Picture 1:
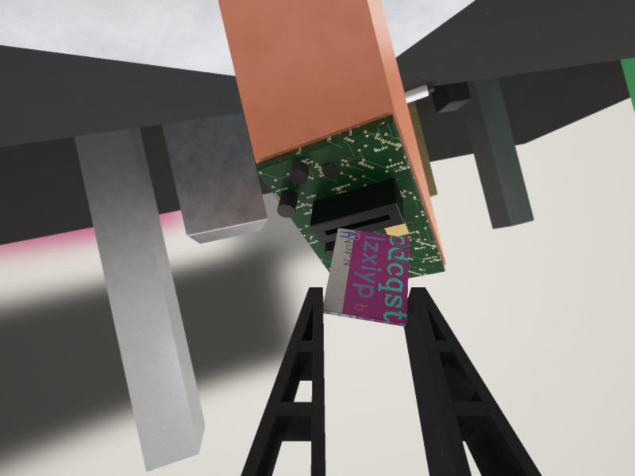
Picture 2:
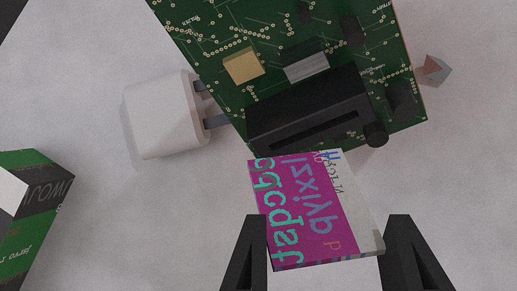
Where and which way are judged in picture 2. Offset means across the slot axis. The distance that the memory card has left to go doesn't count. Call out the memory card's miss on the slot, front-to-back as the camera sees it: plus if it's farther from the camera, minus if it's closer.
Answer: +1.3 mm

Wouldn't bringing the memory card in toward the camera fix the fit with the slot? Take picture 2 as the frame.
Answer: Yes

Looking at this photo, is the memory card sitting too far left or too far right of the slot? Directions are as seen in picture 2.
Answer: It's sitting too far left.

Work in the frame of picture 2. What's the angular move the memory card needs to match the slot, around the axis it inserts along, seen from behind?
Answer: 25 degrees counterclockwise

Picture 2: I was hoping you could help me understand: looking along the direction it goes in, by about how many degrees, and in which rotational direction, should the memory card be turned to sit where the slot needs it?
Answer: 25° counterclockwise

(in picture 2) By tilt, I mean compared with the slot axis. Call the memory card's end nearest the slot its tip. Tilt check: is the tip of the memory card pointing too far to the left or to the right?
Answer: left

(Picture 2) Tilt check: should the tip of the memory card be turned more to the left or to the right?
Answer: right

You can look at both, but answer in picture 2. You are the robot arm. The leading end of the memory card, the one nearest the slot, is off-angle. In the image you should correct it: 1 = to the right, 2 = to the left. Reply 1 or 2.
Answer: 1
